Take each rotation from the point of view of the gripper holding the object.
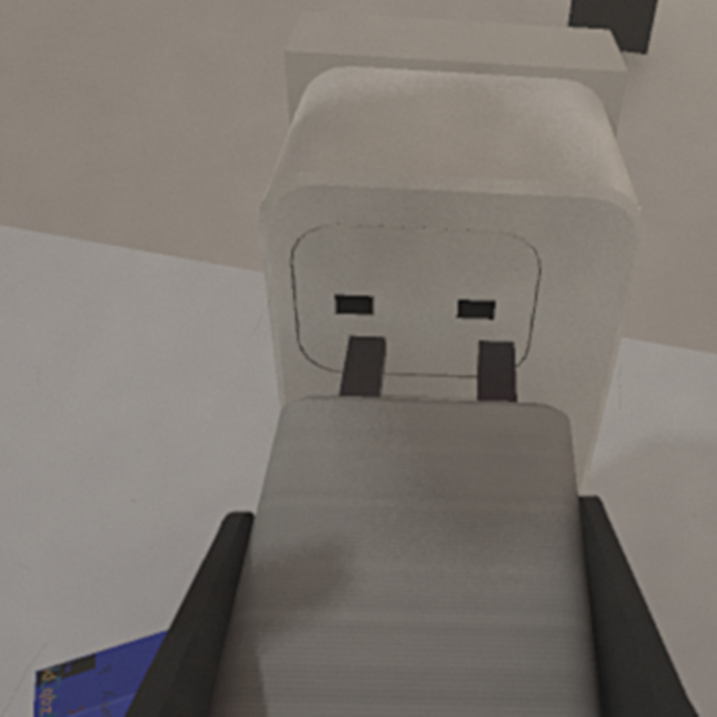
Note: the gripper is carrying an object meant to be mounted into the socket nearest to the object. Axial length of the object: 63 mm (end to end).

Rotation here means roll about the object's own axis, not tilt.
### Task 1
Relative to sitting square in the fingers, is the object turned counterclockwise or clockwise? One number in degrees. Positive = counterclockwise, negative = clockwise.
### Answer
-2
